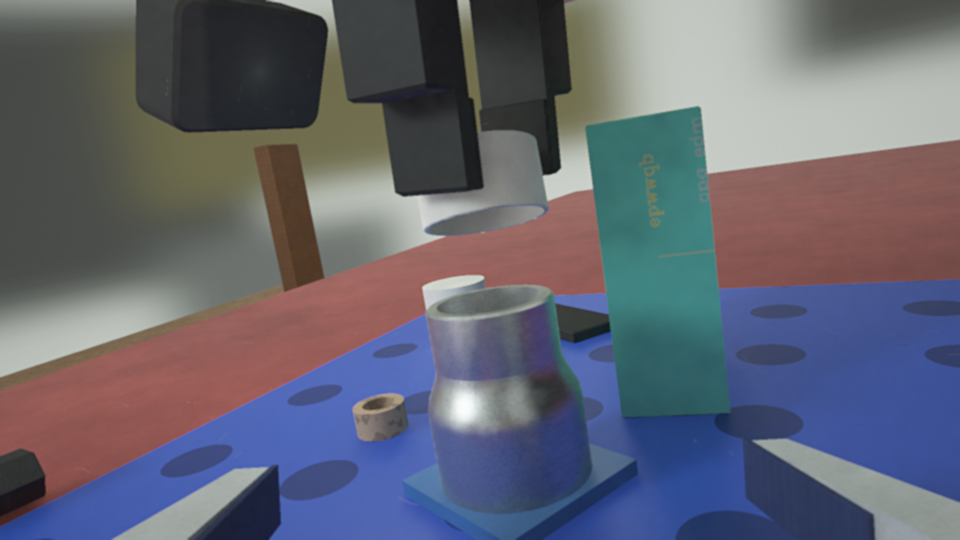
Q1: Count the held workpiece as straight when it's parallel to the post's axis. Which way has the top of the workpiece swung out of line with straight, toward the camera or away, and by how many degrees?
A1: Away from the camera, 15°
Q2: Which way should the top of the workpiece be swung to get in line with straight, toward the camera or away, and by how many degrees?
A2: Toward the camera, 15°
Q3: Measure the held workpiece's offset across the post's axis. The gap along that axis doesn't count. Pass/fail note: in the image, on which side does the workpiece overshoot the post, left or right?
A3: Right
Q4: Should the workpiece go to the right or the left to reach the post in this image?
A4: The left
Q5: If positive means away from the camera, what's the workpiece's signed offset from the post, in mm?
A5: +26.3 mm
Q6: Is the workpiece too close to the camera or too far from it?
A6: Too far
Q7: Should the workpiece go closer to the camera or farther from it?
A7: Closer
